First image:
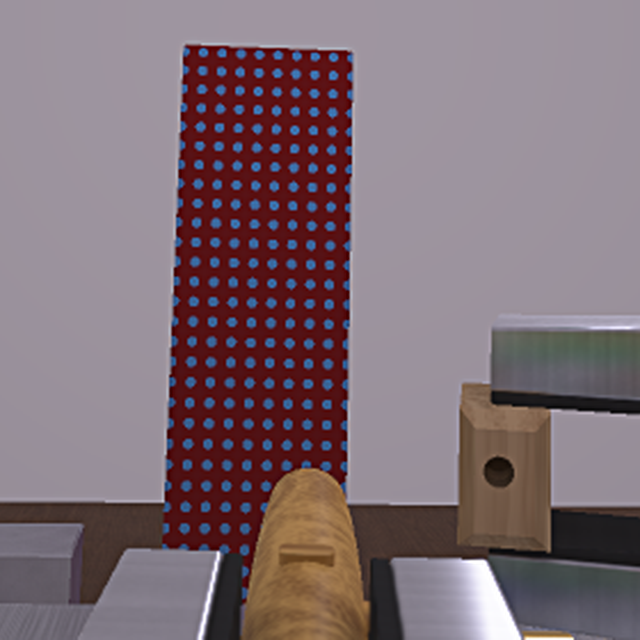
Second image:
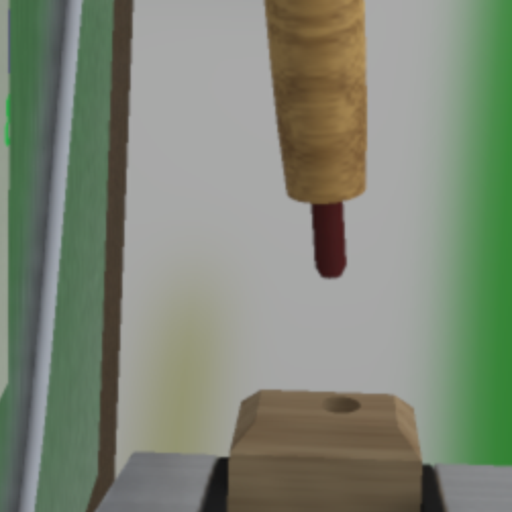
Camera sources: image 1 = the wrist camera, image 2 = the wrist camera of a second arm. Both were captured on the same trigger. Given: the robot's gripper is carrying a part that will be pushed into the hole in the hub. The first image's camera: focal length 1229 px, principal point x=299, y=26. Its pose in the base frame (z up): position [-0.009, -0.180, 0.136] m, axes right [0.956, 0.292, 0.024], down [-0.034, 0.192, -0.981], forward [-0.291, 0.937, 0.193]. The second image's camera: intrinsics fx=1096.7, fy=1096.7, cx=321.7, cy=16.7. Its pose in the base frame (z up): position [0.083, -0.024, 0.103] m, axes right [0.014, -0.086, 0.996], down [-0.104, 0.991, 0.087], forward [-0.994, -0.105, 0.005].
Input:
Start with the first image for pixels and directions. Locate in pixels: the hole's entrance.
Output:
x=498, y=472
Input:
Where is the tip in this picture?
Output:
x=308, y=479
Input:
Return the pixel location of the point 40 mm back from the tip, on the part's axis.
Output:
x=305, y=599
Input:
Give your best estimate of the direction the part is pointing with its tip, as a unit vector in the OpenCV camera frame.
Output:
[0.02, 0.05, 1.00]
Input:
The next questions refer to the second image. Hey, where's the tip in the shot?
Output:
x=331, y=274
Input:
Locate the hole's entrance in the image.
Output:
x=339, y=404
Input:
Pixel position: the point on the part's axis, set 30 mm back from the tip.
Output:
x=317, y=45
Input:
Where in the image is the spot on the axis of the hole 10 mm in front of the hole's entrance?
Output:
x=343, y=310
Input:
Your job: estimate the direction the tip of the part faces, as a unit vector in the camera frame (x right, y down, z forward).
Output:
[0.06, 0.98, 0.18]
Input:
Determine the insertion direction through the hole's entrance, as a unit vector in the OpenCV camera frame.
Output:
[-0.03, 1.00, 0.04]
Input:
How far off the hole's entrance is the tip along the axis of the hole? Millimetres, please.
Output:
6.3 mm
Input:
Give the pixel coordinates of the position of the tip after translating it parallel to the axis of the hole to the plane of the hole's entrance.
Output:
x=329, y=323
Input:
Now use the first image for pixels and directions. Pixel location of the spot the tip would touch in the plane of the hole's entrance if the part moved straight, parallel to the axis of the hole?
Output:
x=314, y=469
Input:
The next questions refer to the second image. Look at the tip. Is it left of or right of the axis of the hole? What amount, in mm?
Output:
Left, 1.5 mm
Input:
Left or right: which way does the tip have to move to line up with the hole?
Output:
Right
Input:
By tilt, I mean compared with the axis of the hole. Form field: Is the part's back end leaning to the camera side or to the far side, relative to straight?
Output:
The back end leans 8° to the camera side.
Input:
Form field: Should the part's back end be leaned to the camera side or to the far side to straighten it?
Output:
The back end should be leaned 8° to the far side.
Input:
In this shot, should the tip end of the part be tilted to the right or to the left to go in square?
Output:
It should be tilted to the left.
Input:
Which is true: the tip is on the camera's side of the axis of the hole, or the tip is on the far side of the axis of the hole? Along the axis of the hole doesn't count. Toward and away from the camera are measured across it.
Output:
Far side
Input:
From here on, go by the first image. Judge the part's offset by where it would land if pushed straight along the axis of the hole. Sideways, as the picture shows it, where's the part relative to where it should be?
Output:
Too far left
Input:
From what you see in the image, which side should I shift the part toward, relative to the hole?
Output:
The right
